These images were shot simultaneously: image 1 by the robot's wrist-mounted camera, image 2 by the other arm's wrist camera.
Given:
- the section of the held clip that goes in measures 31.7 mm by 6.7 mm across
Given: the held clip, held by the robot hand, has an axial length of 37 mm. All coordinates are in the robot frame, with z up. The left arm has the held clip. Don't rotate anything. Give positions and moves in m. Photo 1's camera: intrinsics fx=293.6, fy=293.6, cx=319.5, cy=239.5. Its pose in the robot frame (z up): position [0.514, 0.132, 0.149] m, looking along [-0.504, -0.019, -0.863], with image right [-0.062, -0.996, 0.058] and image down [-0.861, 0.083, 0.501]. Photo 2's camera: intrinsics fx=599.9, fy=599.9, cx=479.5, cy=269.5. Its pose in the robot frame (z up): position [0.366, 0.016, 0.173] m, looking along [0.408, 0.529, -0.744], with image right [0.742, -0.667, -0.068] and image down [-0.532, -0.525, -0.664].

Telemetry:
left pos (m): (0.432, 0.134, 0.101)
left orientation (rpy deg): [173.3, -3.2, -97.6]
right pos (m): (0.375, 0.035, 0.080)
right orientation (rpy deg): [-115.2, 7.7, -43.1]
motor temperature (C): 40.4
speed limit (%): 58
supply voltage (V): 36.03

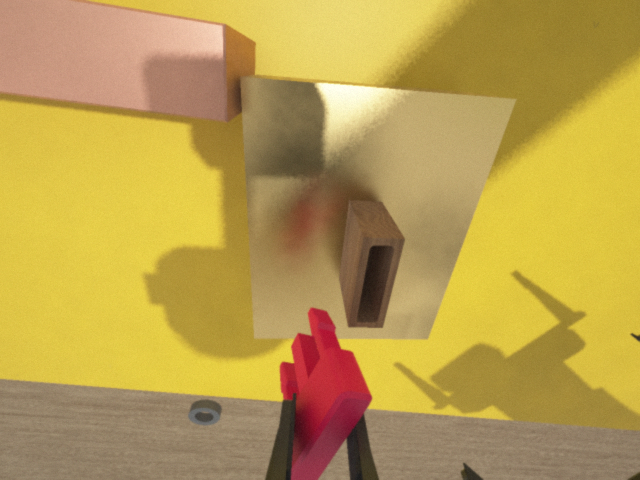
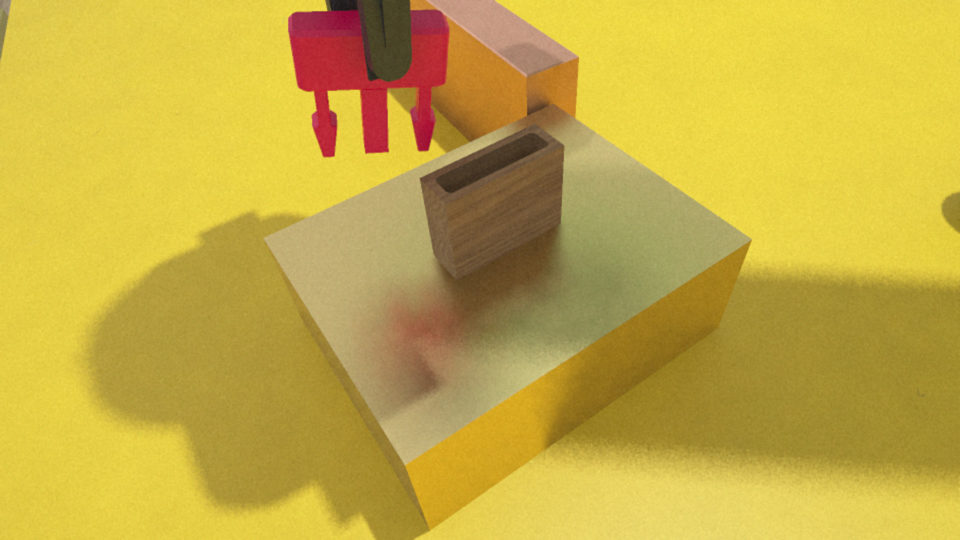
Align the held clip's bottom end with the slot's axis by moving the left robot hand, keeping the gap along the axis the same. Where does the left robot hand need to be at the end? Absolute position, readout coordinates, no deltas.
(0.452, 0.108, 0.101)
